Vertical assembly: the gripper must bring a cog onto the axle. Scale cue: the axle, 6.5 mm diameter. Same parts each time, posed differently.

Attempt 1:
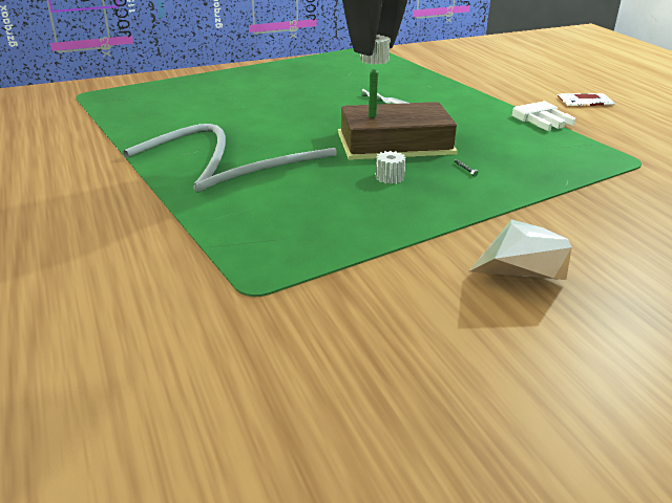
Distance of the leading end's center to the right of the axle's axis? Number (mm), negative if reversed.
0.0
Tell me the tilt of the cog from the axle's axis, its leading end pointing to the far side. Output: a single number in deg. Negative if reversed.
0.0
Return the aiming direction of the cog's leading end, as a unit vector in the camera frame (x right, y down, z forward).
[-0.01, 0.85, 0.53]

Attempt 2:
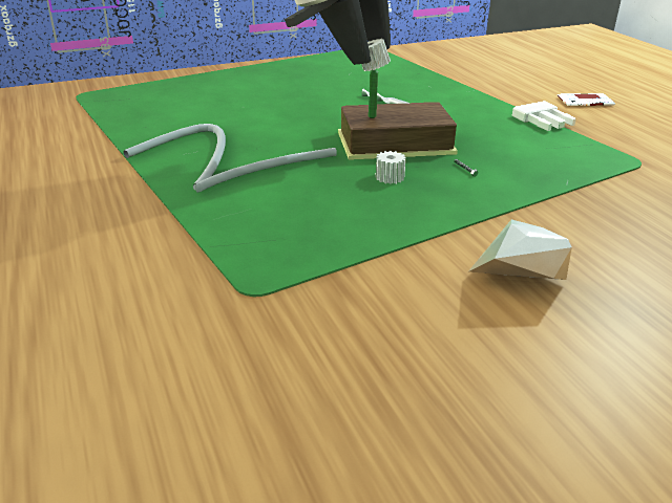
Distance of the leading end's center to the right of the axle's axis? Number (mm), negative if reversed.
+1.9
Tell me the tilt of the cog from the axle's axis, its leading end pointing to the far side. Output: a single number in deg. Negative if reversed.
-2.1
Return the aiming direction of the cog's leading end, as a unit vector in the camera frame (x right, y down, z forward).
[0.35, 0.82, 0.45]

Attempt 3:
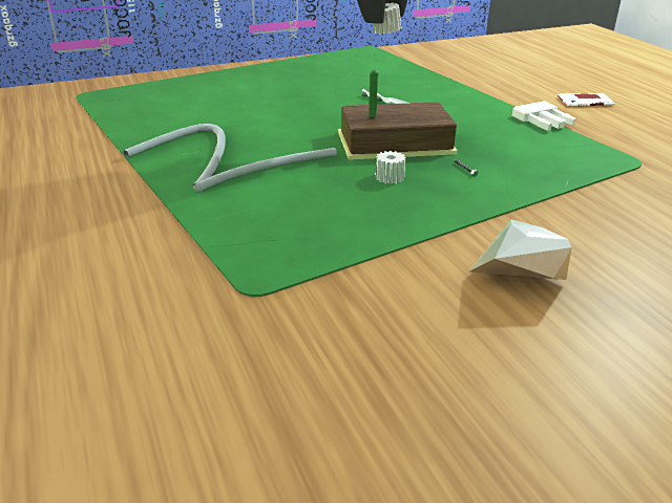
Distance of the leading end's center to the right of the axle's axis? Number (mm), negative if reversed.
+8.6
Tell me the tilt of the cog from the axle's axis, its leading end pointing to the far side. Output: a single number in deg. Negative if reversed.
+3.1
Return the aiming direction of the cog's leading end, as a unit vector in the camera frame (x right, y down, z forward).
[0.18, 0.81, 0.56]

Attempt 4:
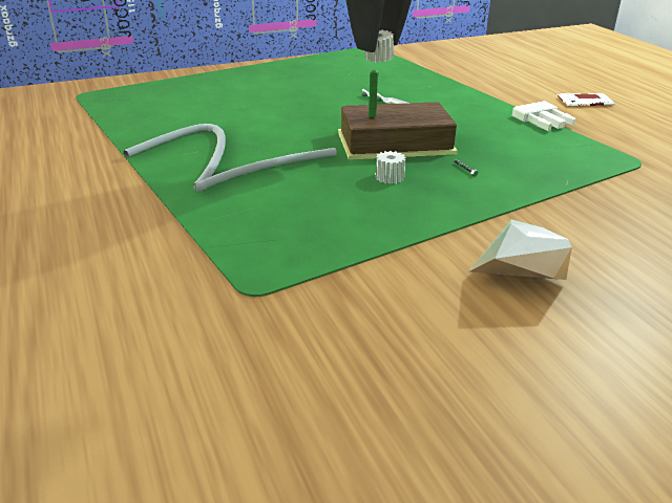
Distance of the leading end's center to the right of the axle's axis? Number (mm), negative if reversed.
+3.5
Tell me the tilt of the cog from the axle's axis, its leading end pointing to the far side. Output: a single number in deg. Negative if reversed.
+6.4
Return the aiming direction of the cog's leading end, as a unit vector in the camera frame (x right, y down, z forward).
[0.09, 0.78, 0.62]

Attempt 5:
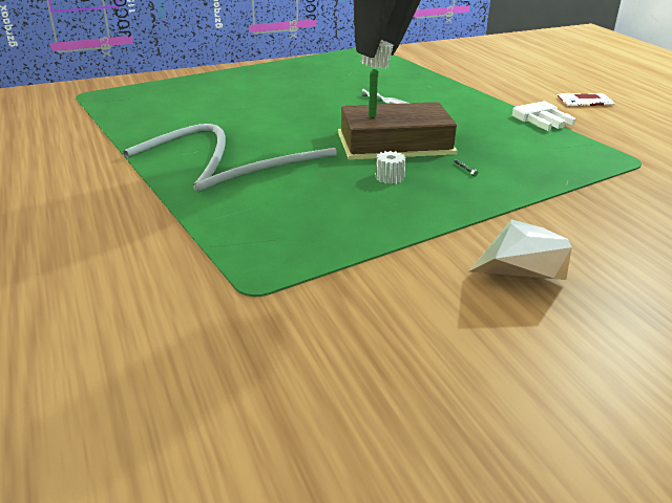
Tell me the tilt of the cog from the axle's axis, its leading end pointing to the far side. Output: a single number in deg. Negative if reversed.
-3.0
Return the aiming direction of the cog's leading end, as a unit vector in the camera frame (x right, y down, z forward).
[-0.19, 0.85, 0.49]

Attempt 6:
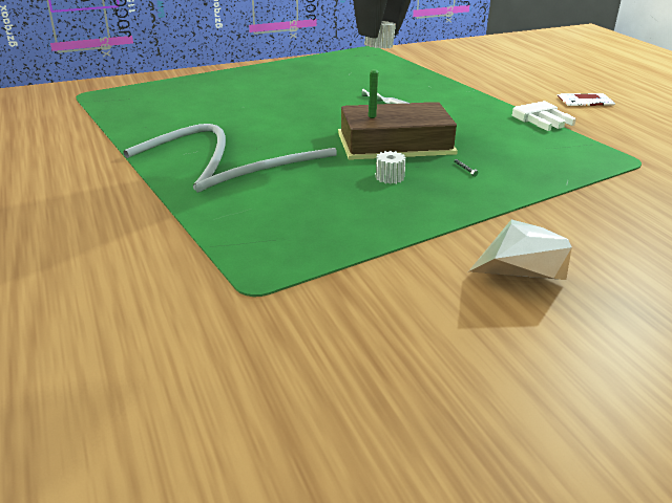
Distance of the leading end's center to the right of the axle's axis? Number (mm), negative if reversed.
+2.3
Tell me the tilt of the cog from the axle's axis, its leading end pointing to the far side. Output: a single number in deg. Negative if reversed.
-5.4
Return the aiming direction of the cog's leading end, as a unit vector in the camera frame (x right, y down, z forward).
[-0.09, 0.89, 0.45]

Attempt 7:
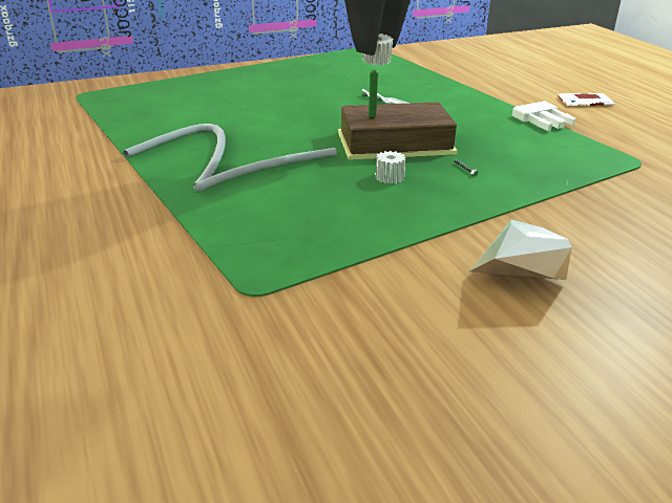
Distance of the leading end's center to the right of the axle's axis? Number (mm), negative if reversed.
+1.3
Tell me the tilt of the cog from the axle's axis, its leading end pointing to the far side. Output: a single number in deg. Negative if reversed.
+6.2
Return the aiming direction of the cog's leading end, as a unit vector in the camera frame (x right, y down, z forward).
[-0.06, 0.78, 0.62]

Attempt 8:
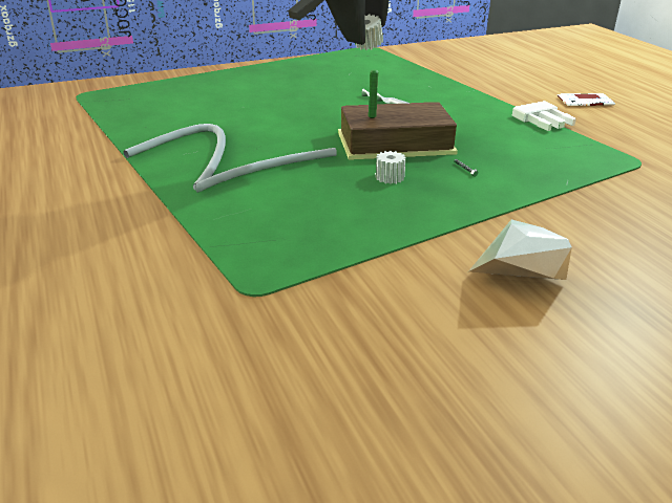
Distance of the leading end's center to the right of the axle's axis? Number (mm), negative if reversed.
-4.6
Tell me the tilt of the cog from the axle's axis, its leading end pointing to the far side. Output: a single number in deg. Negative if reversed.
+16.9
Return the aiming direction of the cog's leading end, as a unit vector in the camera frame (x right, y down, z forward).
[0.18, 0.65, 0.74]
